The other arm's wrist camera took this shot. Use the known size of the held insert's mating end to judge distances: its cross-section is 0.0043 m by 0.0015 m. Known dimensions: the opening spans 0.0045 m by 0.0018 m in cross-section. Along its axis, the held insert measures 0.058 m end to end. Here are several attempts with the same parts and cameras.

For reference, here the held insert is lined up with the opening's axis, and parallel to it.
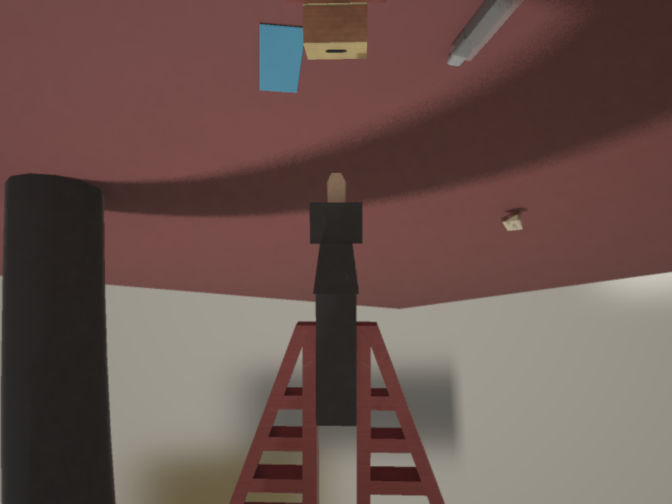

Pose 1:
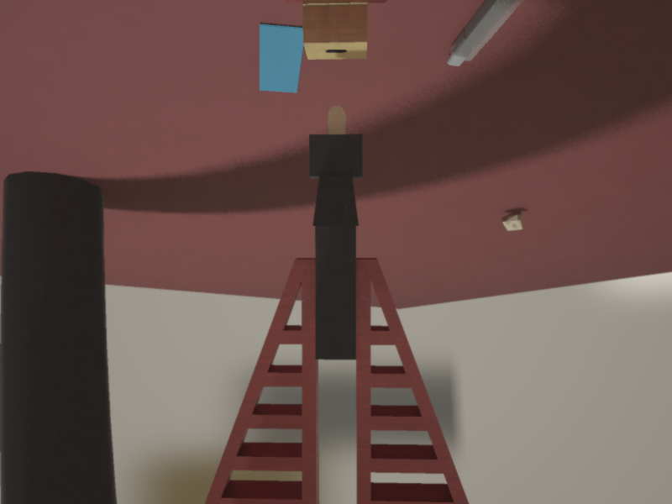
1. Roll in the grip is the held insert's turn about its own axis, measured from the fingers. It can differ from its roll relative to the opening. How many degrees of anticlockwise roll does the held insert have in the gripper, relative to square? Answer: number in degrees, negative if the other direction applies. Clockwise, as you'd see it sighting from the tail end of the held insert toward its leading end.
0
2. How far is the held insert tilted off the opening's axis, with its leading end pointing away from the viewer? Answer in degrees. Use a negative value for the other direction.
0
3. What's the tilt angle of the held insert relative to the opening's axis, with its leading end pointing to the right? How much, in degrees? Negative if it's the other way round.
0
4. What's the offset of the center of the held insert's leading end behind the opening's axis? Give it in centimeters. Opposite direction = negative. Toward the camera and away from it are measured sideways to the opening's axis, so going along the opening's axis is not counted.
-0.01
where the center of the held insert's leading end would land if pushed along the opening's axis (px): [336, 51]
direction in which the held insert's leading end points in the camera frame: [0.00, -1.00, -0.05]

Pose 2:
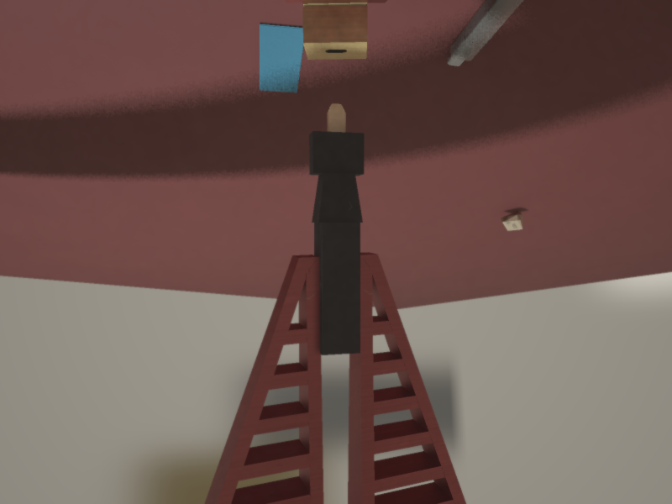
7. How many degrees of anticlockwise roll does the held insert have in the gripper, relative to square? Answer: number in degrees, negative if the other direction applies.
+8
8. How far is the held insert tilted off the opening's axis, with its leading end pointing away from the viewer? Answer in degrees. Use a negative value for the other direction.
0
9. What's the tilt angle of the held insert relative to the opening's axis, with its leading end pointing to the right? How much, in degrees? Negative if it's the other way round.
0
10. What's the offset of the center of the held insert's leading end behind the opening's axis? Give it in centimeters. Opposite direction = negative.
+0.16
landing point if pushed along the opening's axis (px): [336, 53]
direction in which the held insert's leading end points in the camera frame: [0.00, -1.00, -0.05]

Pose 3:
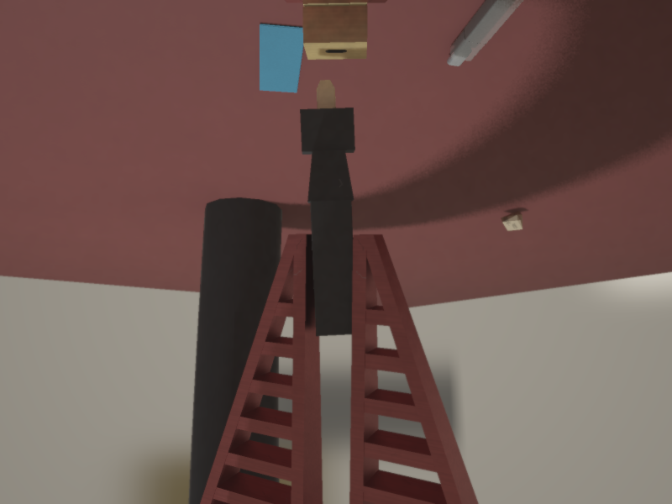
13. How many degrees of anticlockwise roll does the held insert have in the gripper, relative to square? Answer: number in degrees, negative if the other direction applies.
-29
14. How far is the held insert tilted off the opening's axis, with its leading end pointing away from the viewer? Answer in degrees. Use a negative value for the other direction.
0
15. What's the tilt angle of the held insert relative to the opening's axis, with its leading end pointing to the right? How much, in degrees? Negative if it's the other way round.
-2
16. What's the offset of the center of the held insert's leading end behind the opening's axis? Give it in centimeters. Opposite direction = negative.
-0.06
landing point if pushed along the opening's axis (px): [325, 50]
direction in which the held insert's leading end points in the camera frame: [-0.04, -1.00, -0.05]

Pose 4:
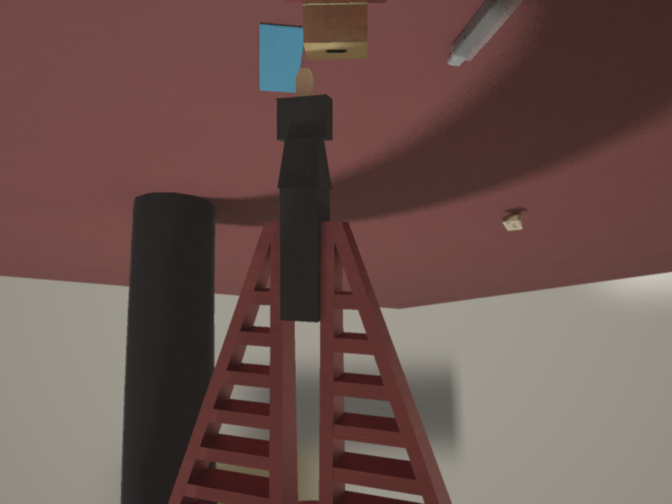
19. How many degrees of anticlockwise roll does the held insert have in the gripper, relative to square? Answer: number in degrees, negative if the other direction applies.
0
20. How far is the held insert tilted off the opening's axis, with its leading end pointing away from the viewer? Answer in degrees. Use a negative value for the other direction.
0
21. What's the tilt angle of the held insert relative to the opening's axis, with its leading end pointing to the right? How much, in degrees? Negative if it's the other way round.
0
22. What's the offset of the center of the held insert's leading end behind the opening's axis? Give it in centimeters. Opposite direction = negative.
+0.07
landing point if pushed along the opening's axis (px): [304, 51]
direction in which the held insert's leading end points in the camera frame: [0.00, -1.00, -0.05]

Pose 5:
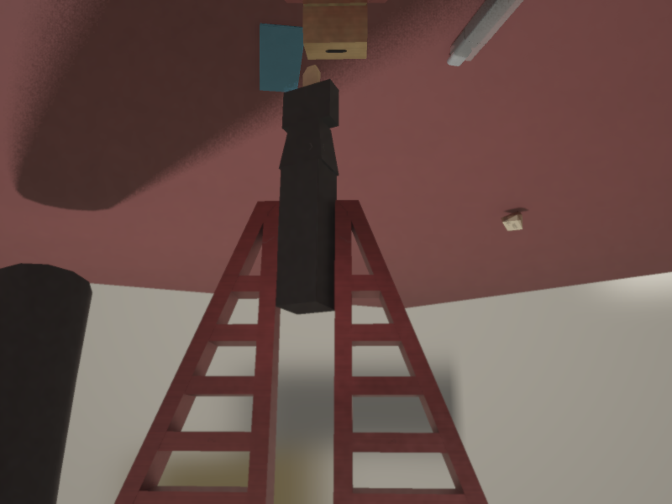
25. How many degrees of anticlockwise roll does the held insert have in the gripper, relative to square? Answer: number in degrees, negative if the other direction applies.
+23
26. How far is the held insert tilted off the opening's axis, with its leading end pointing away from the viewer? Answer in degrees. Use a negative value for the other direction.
+22
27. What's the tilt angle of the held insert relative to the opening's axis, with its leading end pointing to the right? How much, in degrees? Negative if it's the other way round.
+1
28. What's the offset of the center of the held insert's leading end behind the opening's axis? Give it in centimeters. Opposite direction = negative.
+0.33
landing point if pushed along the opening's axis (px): [311, 55]
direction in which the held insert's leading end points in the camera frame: [0.00, -0.95, 0.32]

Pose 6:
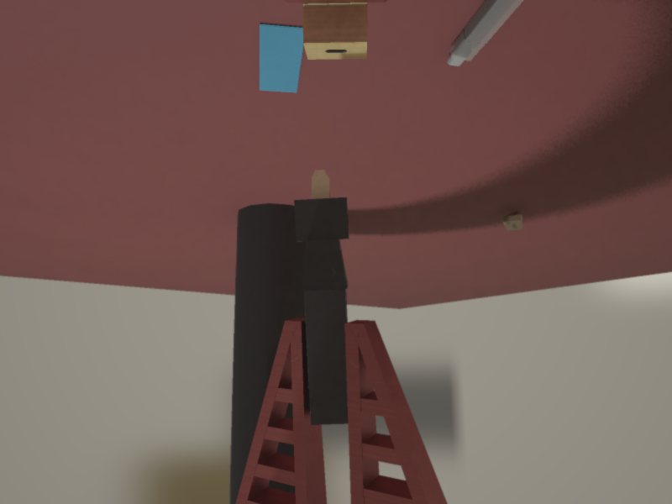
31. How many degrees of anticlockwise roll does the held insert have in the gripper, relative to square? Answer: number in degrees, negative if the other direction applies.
-29
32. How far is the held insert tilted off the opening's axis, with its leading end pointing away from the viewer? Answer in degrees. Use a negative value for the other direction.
+2
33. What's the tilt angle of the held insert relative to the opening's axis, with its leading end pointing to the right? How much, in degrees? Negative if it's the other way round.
-3
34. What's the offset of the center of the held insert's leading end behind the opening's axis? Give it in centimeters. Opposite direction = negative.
+0.06
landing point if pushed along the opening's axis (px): [319, 52]
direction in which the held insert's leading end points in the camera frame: [-0.05, -1.00, -0.01]

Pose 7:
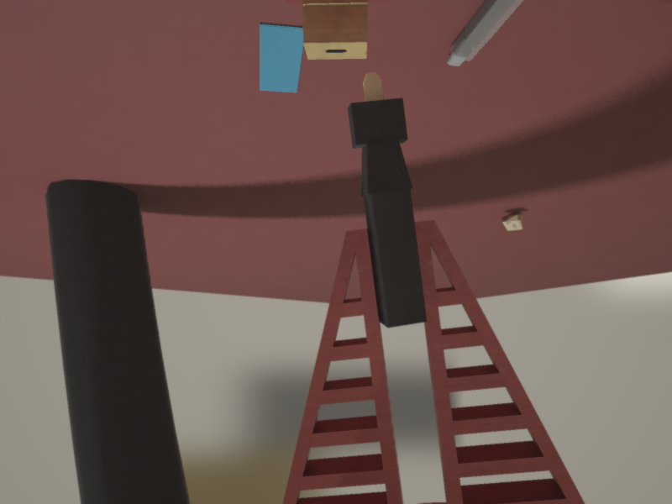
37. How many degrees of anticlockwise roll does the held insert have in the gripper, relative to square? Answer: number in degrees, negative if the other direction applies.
-13
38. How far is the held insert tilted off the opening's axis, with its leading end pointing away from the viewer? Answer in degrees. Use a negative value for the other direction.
0
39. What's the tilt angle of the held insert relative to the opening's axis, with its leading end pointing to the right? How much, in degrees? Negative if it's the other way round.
-7
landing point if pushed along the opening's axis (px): [371, 50]
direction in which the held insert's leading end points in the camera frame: [-0.13, -0.99, -0.04]
